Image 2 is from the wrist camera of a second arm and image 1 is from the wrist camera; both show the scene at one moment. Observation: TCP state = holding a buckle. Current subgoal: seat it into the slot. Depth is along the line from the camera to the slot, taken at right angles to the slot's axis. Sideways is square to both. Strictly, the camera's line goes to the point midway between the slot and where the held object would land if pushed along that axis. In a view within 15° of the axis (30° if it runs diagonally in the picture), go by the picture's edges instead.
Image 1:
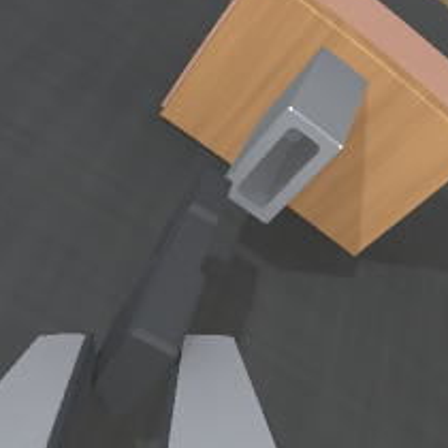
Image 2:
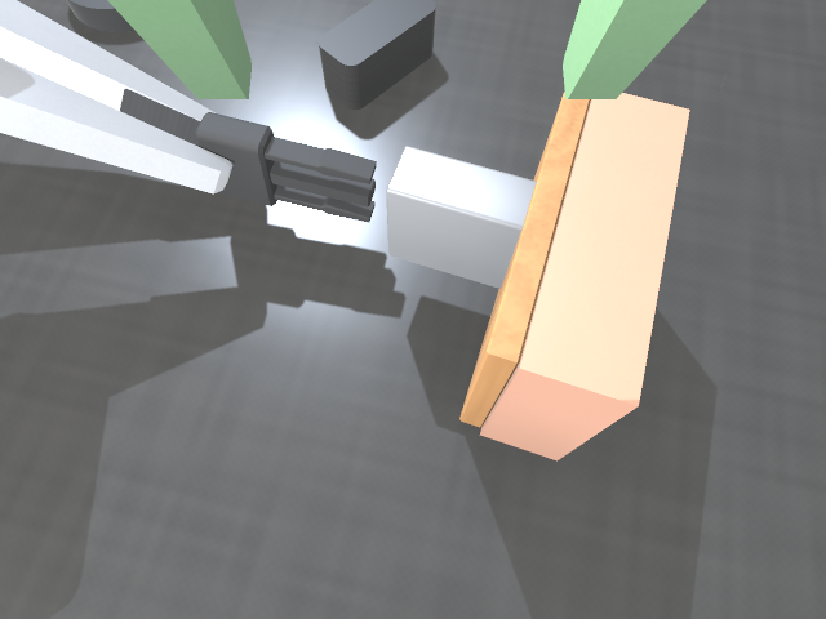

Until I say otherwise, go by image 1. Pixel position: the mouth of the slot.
x=276, y=169
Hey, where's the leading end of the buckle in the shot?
x=198, y=203
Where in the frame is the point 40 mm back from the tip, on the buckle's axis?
x=138, y=345
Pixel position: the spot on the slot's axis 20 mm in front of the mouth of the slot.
x=247, y=226
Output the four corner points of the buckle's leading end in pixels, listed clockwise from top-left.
x=206, y=165, x=233, y=181, x=191, y=238, x=165, y=224
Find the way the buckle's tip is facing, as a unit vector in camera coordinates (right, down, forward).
[0.22, -0.77, 0.60]
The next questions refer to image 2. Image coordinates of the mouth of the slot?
x=396, y=204
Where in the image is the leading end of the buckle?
x=372, y=193
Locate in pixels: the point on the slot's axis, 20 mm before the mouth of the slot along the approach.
x=322, y=183
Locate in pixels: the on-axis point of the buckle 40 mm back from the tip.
x=236, y=160
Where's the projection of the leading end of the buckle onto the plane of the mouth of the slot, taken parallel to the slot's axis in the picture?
x=407, y=203
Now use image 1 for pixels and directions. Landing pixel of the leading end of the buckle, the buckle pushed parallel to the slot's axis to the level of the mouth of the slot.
x=214, y=176
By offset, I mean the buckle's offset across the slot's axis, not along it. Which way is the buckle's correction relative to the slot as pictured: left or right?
Right
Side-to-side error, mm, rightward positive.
-10.9 mm
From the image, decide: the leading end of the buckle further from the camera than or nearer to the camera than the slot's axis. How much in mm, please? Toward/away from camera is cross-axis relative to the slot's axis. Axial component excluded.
further, 10.2 mm
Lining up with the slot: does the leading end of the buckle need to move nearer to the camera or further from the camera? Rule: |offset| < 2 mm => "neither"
nearer
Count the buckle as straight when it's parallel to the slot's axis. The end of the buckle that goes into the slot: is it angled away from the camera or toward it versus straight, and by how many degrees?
Away from the camera, 2°
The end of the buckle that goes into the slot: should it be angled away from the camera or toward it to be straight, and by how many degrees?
Toward the camera, 2°
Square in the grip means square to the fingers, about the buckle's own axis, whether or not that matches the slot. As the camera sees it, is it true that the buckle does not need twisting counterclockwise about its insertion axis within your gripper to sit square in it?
No
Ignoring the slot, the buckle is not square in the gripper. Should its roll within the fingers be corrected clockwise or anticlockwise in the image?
Anticlockwise
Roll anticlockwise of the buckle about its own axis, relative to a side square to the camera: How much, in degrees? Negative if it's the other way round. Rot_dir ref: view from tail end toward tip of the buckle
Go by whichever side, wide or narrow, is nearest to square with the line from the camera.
-9
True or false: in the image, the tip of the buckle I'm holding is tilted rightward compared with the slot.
False
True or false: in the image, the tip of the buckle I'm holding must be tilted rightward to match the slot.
True
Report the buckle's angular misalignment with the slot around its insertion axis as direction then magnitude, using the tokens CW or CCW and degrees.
CCW 2
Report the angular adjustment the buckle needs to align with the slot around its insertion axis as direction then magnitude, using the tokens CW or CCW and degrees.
CW 2
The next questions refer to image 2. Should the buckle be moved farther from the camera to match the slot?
No
